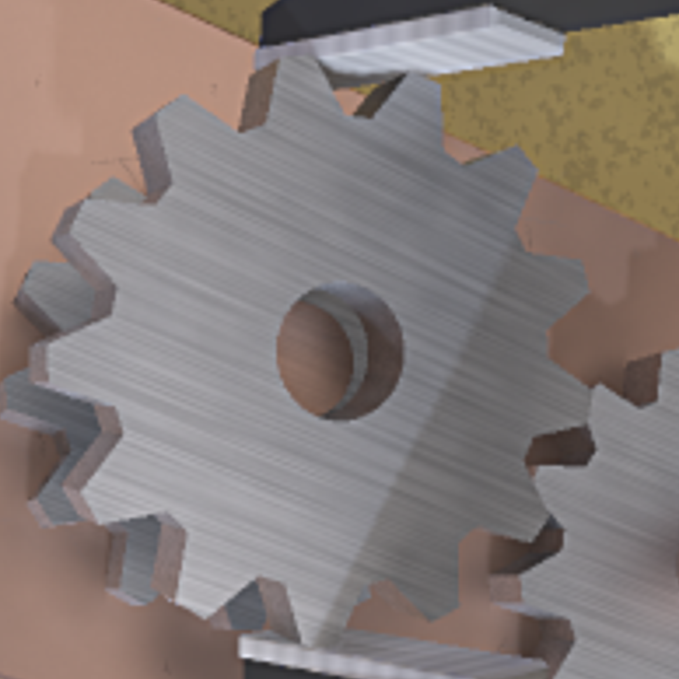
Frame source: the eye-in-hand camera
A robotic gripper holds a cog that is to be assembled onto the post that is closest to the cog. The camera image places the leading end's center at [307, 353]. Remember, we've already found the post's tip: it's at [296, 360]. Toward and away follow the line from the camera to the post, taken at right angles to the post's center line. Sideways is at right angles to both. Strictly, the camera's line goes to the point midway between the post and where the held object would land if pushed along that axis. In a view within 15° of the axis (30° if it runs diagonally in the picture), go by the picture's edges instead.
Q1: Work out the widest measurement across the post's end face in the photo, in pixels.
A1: 120
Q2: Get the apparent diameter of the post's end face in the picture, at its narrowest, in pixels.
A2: 112
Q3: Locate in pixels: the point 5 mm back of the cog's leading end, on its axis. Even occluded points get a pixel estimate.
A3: [327, 352]
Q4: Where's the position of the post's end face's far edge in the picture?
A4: [346, 334]
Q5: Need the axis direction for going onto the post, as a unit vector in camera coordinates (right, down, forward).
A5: [-0.31, 0.13, 0.94]
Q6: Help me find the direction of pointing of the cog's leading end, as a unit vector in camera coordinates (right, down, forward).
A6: [-0.36, -0.02, 0.93]
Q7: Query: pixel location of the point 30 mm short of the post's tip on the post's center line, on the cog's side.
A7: [413, 301]
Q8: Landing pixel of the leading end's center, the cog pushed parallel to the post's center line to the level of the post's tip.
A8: [294, 359]
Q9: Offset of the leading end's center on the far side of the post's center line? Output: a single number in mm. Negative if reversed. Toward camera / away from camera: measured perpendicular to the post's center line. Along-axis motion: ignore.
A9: -0.2
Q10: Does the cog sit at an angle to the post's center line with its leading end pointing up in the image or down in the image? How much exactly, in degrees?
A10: 8.7° up
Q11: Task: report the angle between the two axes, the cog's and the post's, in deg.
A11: 8.8
